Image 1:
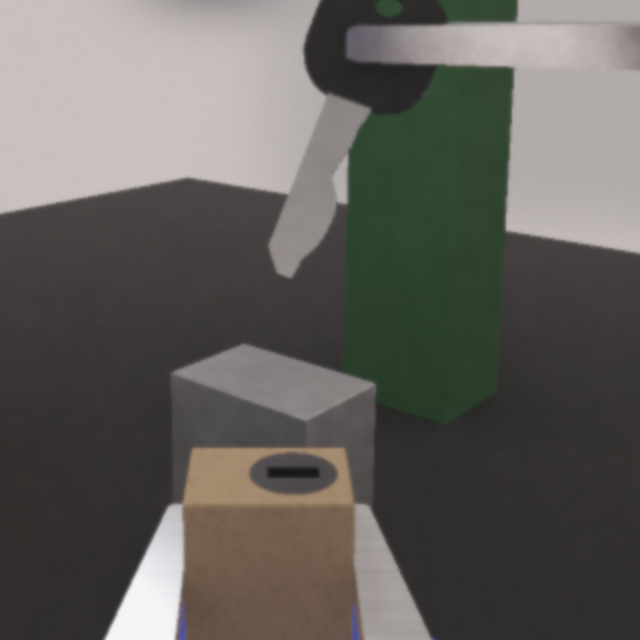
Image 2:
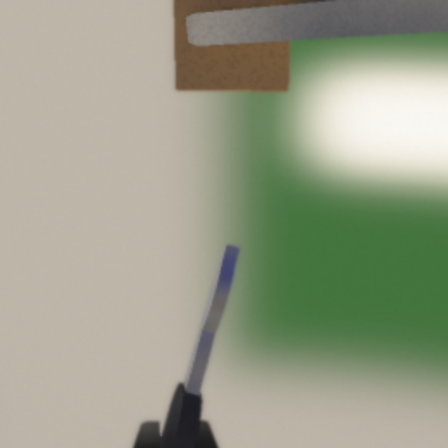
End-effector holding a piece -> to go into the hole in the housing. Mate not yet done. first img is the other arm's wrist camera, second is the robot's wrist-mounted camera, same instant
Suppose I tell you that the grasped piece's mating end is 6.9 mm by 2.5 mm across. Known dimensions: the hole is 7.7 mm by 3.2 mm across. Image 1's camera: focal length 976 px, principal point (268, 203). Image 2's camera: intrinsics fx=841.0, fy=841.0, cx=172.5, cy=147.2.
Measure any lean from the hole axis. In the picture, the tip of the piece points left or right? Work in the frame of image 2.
right
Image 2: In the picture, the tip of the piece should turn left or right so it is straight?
left
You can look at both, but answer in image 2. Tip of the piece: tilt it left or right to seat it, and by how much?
Left by 16°
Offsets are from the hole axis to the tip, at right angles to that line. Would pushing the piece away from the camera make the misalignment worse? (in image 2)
Yes
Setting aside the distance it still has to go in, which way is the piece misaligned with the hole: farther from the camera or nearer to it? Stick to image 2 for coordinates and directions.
Farther
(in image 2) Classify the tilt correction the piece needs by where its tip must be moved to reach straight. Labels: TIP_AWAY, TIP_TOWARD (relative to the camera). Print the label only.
TIP_TOWARD
